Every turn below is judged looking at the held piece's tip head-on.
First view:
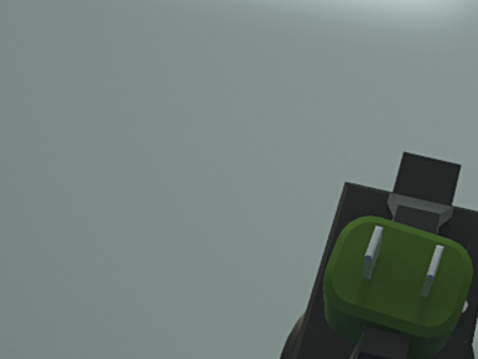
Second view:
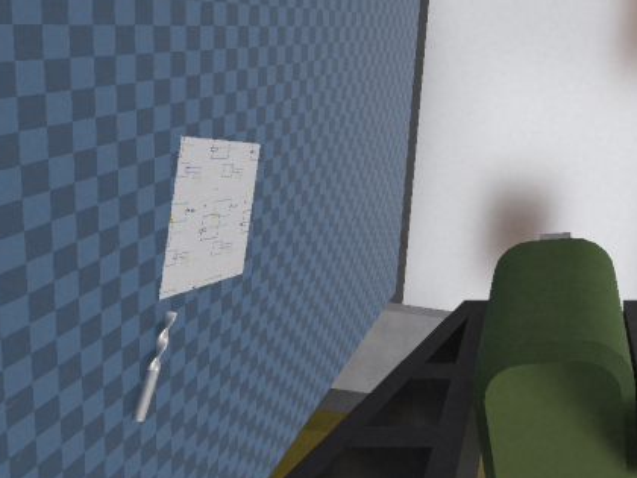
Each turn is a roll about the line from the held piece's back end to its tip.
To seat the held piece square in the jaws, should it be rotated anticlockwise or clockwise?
anticlockwise
